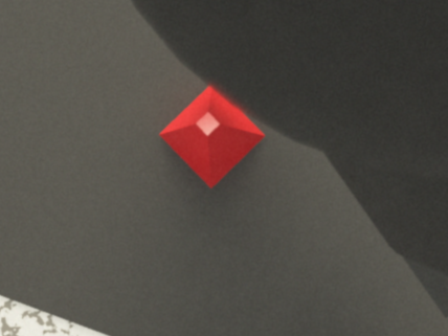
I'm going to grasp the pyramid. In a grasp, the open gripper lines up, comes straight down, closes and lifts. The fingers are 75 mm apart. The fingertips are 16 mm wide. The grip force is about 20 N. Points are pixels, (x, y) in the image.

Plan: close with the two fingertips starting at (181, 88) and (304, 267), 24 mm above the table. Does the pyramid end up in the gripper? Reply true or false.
true
